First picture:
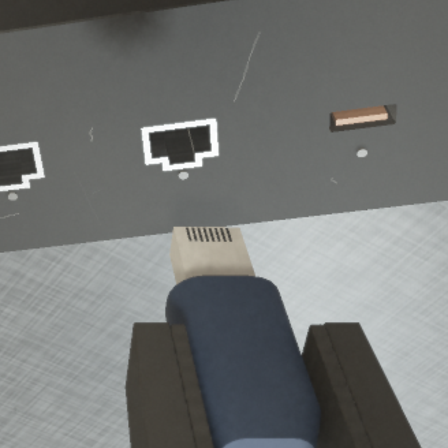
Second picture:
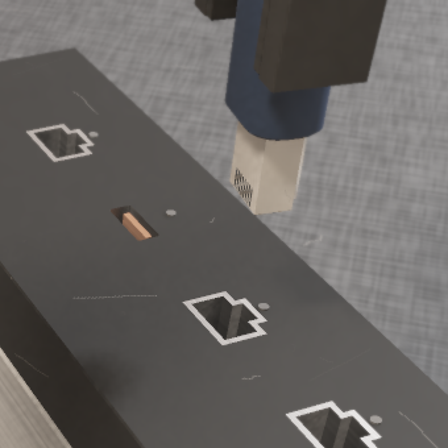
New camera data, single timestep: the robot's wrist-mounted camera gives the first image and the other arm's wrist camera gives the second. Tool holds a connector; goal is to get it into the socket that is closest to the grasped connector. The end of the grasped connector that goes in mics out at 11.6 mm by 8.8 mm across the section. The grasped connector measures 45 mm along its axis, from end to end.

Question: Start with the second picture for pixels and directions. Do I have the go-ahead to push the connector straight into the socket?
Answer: Not yet. Tilt the connector's tail end 2° to the right, pivoting on its leading end. Twist it 11° anticlockwise, as seen from its tail end. Shift the connector 2 mm to the left and 2 mm toward the viewer. Then push it straight in.
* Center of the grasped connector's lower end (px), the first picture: (203, 240)
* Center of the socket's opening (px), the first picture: (180, 141)
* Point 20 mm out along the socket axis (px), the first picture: (196, 211)
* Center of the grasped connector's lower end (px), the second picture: (259, 196)
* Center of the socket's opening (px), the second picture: (224, 317)
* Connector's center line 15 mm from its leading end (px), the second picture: (272, 114)
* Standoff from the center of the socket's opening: 24 mm
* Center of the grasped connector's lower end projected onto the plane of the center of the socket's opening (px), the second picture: (236, 312)
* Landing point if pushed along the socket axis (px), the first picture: (183, 153)

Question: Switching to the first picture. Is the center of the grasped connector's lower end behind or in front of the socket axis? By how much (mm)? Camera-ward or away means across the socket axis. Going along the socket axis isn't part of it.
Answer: Behind, 3 mm

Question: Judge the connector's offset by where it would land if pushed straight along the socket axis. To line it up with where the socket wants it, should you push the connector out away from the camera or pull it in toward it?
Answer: Pull in
